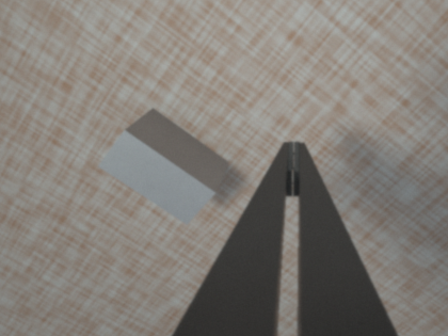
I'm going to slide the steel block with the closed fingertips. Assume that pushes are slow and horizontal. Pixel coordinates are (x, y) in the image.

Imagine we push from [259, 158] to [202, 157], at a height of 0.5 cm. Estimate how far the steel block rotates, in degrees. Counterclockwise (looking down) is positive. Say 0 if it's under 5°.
-11
